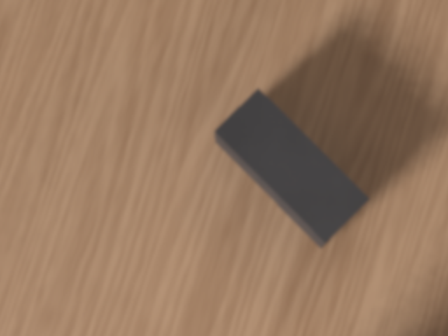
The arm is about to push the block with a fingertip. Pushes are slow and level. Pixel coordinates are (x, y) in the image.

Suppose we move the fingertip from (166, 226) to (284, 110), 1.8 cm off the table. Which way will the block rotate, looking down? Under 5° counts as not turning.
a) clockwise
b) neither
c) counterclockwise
a
